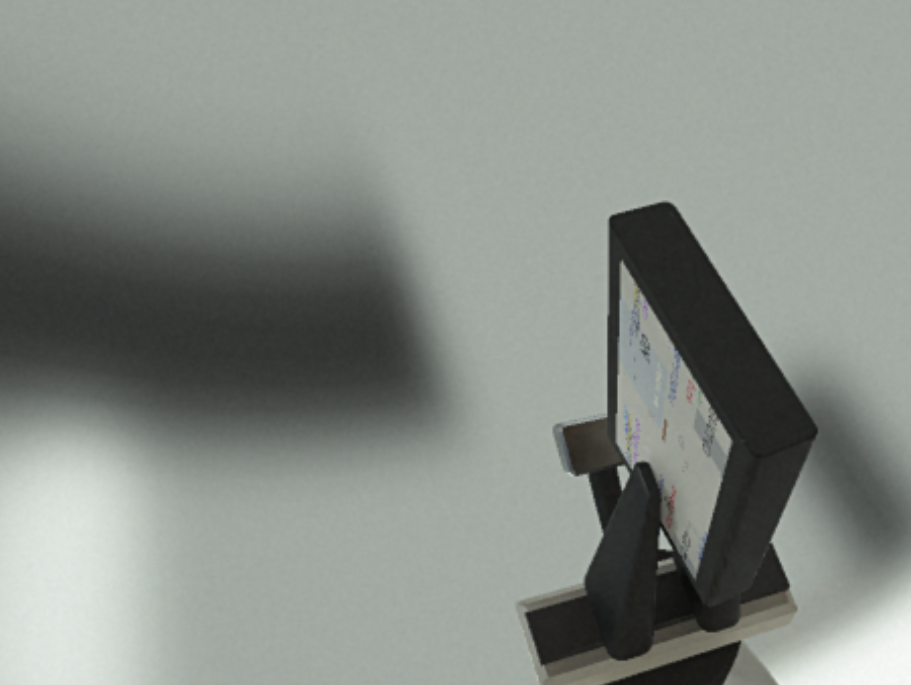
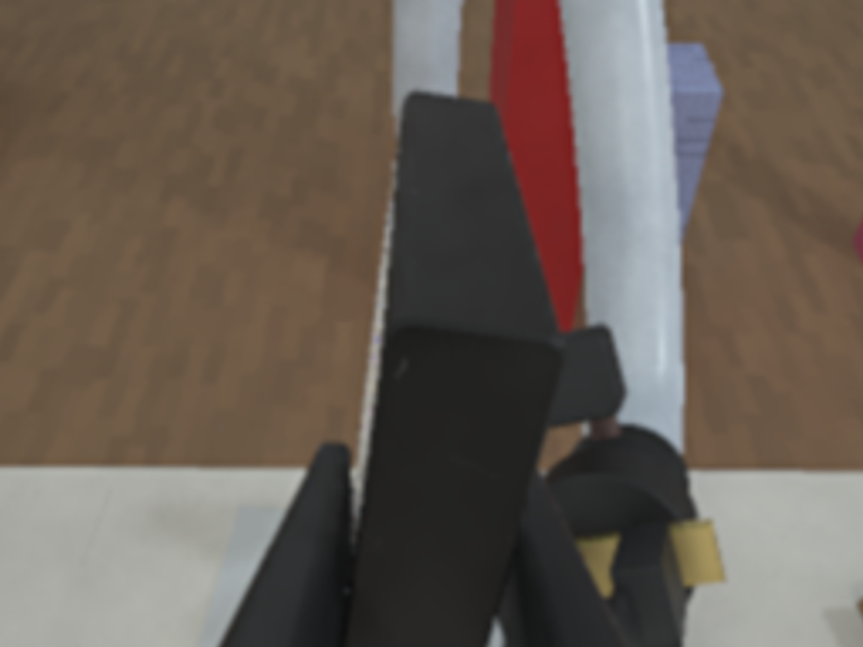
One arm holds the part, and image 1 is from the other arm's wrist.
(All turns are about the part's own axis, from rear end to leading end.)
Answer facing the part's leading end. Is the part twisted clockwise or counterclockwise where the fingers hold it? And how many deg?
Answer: 8 degrees counterclockwise
